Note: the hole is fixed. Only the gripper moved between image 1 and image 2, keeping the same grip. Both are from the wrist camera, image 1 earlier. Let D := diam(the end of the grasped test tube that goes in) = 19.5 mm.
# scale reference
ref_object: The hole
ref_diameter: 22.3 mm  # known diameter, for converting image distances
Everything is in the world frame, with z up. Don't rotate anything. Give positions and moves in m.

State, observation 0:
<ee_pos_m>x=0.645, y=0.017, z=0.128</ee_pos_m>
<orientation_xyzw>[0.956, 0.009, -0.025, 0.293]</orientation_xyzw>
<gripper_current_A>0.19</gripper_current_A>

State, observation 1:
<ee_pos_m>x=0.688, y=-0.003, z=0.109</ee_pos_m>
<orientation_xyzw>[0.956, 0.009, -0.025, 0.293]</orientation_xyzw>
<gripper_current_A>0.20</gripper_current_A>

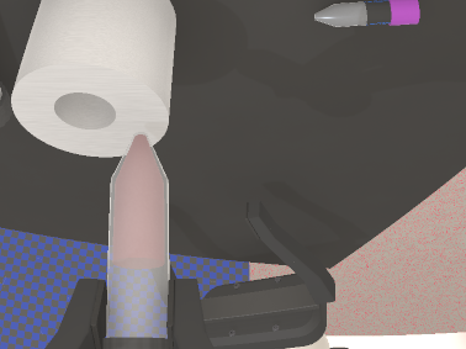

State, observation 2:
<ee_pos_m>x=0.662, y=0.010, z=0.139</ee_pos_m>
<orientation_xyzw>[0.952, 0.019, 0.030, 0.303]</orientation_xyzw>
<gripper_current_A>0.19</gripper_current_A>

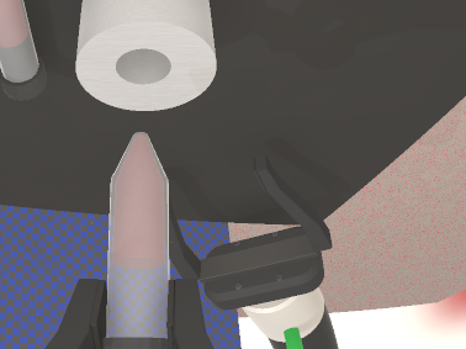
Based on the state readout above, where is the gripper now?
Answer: x=0.662, y=0.010, z=0.139
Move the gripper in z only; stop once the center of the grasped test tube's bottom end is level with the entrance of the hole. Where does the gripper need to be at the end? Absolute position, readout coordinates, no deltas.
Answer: x=0.662, y=0.010, z=0.104
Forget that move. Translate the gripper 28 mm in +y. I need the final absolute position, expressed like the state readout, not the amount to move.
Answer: x=0.662, y=0.038, z=0.139
